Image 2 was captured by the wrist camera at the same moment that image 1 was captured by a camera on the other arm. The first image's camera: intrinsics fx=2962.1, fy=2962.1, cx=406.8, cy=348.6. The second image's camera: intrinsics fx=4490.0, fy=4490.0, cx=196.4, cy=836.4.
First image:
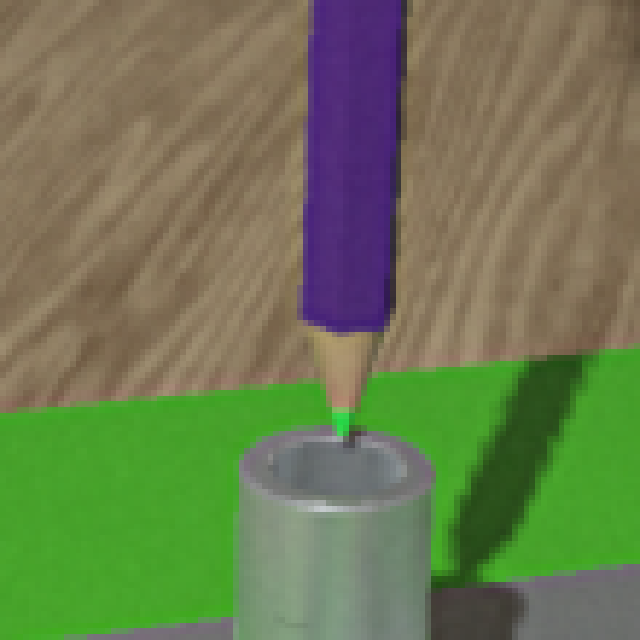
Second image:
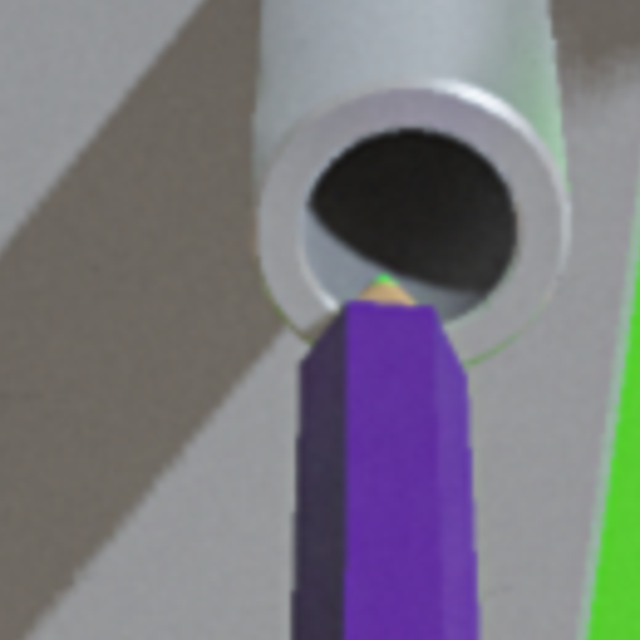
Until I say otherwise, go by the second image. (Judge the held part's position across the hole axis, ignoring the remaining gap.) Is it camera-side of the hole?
No.
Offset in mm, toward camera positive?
-1.8 mm
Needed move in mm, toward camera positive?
1.8 mm
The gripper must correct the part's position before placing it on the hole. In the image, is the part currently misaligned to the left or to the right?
To the left
